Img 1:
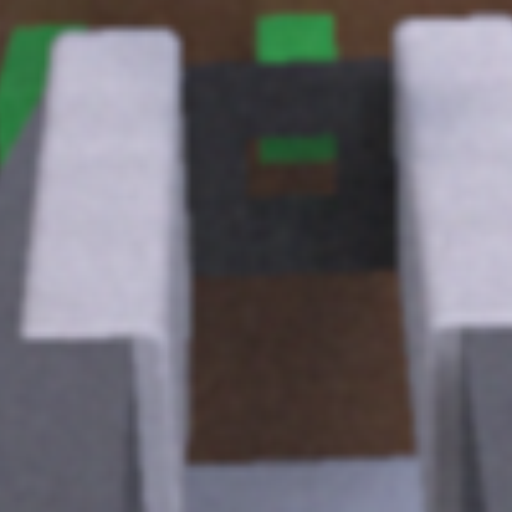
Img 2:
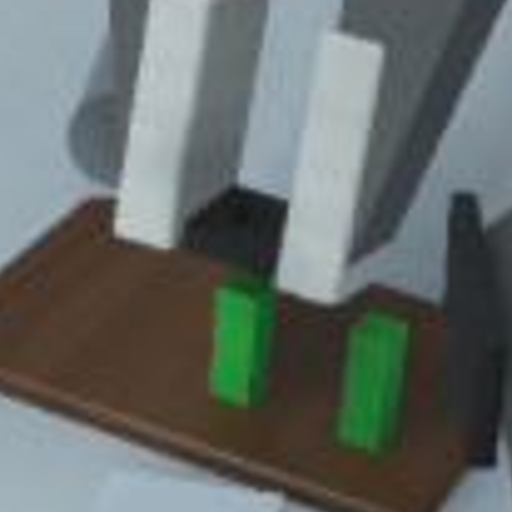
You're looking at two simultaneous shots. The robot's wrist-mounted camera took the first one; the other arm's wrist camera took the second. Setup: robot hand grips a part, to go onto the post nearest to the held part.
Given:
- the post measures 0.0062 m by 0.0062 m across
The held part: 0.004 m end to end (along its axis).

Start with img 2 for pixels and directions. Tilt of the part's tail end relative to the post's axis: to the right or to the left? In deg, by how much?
2° right
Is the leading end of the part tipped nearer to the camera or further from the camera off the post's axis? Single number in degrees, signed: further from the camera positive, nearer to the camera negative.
-4
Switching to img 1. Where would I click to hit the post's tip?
(299,124)
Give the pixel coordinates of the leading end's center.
(290,155)
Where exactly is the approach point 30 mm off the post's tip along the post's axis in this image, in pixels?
(305,274)
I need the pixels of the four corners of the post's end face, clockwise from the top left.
(258,88), (337,85), (340,159), (262,162)
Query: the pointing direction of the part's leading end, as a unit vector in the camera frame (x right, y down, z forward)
[0.03, -0.33, 0.94]
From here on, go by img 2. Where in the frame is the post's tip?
(246,283)
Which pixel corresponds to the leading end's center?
(255,244)
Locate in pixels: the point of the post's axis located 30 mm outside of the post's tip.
(261,98)
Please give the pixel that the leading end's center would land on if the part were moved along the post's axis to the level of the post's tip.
(252,284)
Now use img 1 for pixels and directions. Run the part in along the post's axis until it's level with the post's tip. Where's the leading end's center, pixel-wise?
(289,125)
